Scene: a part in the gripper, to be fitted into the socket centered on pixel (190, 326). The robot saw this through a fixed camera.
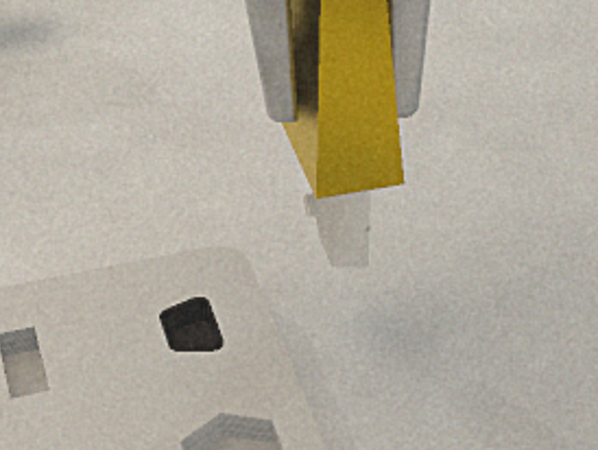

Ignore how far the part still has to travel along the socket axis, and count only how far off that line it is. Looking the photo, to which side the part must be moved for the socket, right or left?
Left
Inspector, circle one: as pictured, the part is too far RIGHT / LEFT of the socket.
Right
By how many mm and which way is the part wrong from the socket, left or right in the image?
28 mm right
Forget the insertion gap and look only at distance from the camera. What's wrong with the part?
Too far from the camera.
